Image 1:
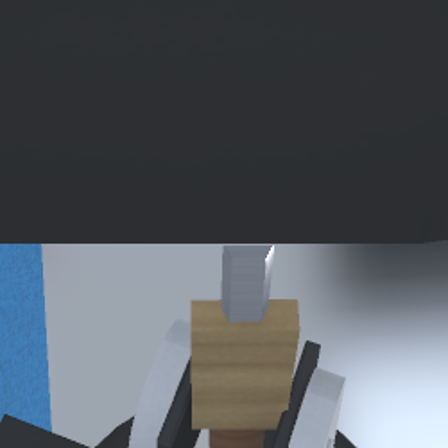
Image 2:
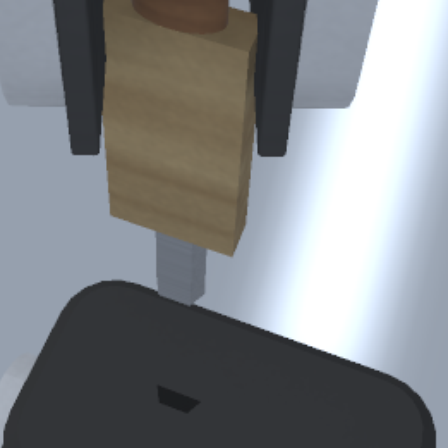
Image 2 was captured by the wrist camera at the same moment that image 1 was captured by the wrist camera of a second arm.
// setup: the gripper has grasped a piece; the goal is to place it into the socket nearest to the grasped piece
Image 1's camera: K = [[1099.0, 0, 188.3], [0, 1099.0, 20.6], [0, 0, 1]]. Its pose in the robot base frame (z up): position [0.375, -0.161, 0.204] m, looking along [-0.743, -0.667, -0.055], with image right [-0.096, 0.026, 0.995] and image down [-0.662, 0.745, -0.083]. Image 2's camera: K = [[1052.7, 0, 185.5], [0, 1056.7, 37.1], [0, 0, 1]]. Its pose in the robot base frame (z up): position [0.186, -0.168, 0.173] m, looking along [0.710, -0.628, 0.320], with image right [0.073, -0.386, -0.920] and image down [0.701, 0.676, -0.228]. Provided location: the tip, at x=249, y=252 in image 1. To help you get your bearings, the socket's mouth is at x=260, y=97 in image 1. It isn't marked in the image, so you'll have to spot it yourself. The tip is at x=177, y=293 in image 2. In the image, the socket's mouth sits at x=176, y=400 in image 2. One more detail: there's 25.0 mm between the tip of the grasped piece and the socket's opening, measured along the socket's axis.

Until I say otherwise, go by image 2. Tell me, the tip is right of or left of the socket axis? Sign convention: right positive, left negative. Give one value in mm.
-0.1

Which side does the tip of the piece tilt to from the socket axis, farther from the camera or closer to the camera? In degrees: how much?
0°

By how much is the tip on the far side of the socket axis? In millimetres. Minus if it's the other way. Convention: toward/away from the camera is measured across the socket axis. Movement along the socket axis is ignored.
0.0

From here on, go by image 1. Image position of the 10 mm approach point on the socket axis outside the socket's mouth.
x=255, y=166

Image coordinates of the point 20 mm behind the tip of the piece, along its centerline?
x=242, y=342

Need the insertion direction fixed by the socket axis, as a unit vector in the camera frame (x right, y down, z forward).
[0.00, -0.67, -0.75]

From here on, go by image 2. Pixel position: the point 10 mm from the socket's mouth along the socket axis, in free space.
x=176, y=361

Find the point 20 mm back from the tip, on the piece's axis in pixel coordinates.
x=178, y=176

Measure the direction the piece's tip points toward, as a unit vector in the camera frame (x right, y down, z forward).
[-0.01, 0.68, 0.74]

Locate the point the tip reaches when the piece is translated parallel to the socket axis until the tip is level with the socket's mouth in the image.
x=175, y=400

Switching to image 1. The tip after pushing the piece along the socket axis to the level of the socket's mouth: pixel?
x=261, y=97

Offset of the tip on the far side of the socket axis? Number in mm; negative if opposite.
0.0

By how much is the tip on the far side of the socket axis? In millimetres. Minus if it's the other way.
0.0
